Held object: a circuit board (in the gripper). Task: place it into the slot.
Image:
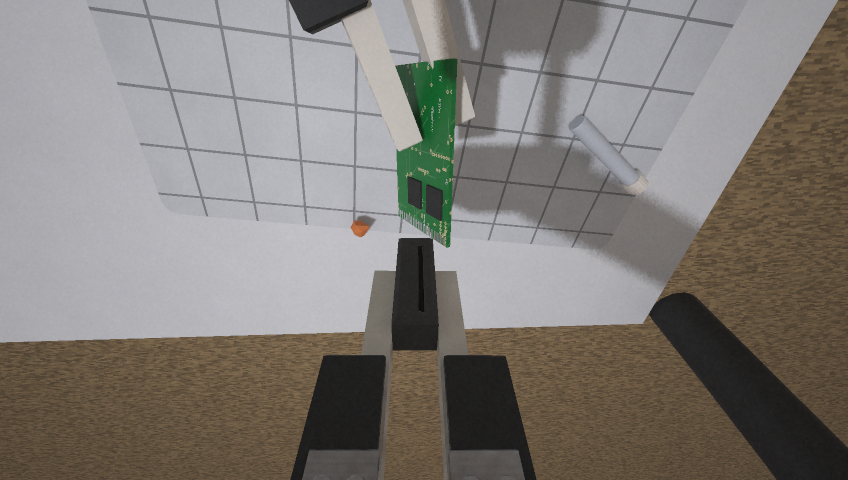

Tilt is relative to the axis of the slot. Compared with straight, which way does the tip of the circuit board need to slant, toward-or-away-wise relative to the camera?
Away from the camera
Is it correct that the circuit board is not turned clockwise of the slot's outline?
Yes
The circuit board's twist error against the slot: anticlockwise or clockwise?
The twist error is anticlockwise.
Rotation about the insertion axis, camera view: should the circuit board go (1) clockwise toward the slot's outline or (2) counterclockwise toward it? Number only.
1
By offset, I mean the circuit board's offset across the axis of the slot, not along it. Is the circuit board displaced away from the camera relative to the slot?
Yes
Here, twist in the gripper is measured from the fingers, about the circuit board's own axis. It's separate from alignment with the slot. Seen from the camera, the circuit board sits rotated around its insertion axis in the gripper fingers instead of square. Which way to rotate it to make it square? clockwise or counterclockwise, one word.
clockwise
